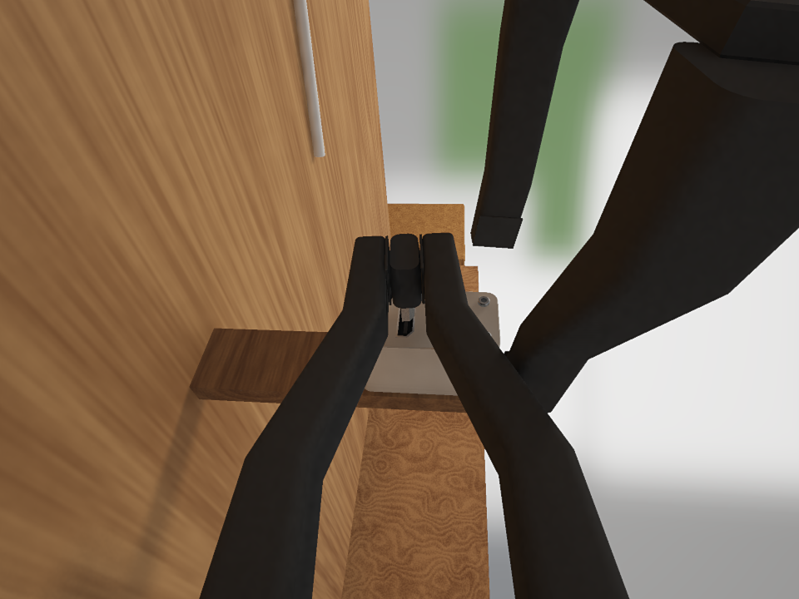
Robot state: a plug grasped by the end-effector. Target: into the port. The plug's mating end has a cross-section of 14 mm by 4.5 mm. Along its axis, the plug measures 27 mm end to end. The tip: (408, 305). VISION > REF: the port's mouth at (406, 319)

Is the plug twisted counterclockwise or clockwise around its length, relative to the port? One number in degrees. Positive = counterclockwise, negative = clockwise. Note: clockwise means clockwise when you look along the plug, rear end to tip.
5
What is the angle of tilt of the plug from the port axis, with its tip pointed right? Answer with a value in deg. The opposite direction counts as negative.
0
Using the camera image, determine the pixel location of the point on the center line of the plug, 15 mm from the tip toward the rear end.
(406, 277)
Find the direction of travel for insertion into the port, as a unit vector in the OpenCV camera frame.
[0.06, 0.64, 0.77]
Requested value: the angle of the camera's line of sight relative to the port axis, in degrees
38
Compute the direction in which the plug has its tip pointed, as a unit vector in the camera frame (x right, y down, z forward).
[0.06, 0.64, 0.77]
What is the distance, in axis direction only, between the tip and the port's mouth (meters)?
0.0082
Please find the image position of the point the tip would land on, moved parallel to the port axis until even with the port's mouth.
(409, 319)
